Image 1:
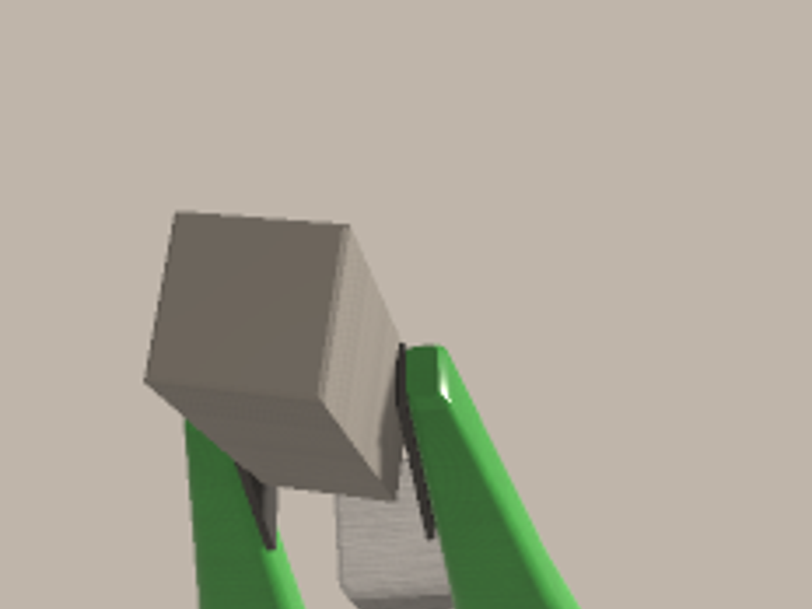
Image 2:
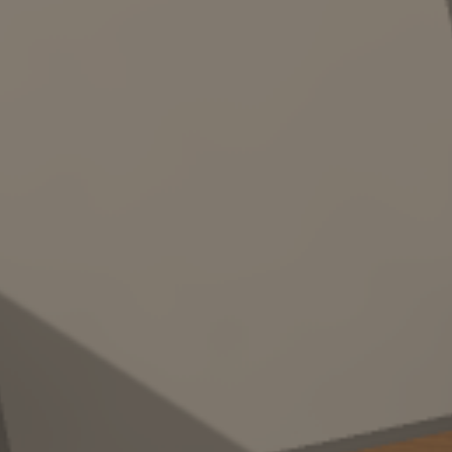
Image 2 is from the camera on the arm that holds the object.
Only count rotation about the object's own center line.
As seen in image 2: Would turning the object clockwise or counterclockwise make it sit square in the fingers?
clockwise
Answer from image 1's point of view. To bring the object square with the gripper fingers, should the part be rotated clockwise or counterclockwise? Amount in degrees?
counterclockwise, 12 degrees
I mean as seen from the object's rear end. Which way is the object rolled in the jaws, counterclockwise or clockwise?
counterclockwise
